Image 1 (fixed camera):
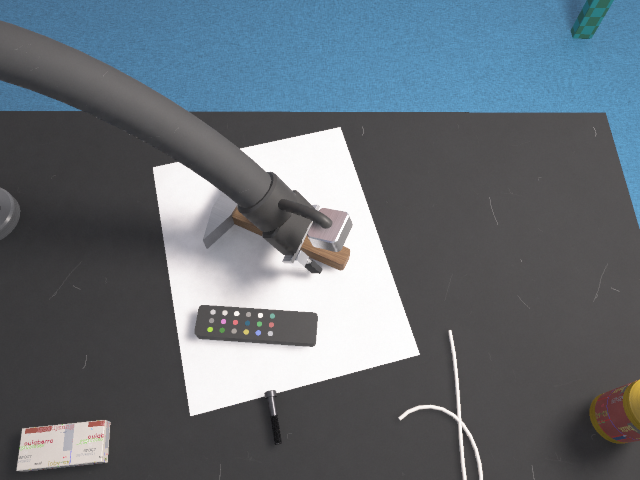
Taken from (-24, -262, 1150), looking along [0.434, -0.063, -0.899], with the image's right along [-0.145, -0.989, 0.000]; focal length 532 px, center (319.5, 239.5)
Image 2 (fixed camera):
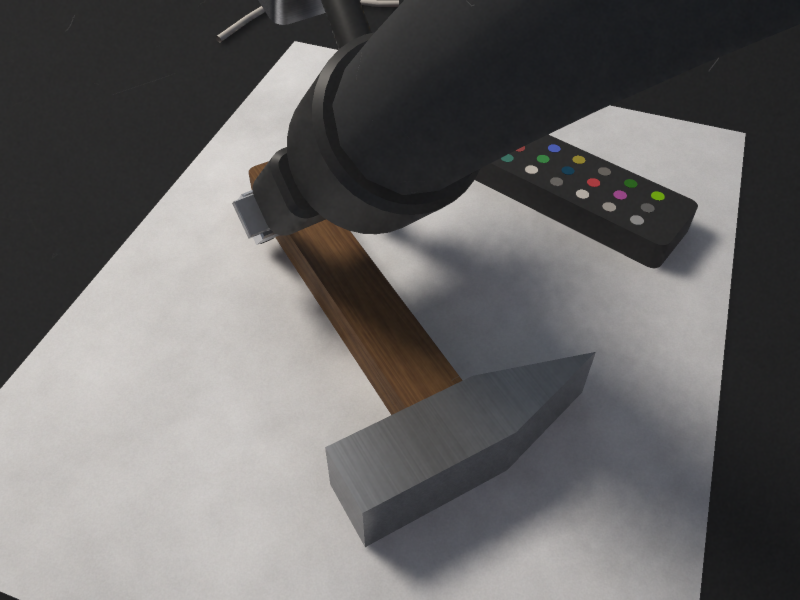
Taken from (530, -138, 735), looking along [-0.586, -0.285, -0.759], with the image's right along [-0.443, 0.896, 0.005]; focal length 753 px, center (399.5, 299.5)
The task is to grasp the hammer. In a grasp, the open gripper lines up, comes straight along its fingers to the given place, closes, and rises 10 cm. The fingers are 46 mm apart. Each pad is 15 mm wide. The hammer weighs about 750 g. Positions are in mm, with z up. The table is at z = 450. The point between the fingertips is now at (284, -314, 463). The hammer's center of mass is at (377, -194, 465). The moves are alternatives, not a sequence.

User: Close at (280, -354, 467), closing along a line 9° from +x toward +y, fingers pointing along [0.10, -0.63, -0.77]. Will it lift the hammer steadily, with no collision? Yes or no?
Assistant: No

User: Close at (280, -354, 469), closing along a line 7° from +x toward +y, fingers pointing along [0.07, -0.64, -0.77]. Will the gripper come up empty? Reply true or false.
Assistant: true
